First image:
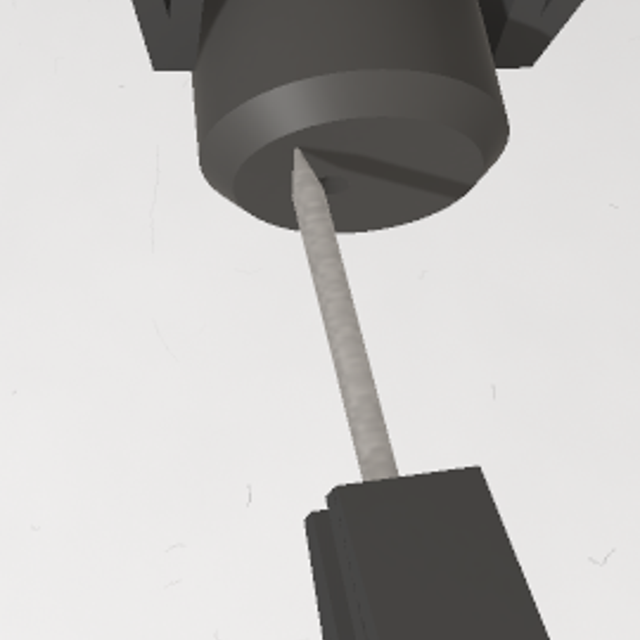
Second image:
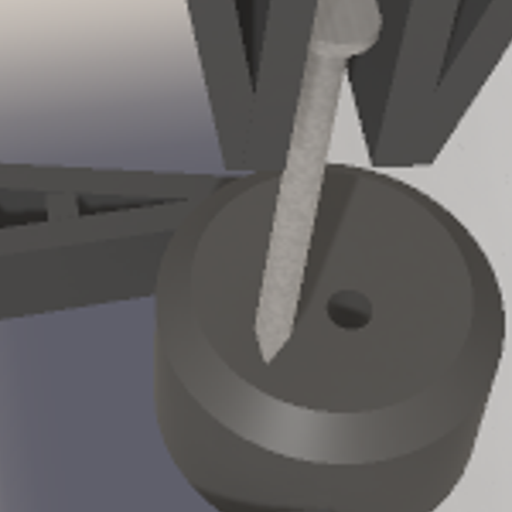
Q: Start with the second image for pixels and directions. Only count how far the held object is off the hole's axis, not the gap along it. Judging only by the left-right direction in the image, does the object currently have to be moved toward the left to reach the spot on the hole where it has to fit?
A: No
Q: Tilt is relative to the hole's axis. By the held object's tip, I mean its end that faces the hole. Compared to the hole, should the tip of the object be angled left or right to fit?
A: Right.
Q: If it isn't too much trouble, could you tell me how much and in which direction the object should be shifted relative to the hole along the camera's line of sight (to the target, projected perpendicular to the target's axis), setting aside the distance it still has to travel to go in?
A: 5.1 mm away from the camera
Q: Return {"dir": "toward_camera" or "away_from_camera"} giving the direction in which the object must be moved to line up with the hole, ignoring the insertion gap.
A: {"dir": "away_from_camera"}
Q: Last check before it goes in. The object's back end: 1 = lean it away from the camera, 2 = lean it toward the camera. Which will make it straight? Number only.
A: 2
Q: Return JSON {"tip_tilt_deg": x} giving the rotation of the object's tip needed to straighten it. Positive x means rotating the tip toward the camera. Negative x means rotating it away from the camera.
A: {"tip_tilt_deg": -8}
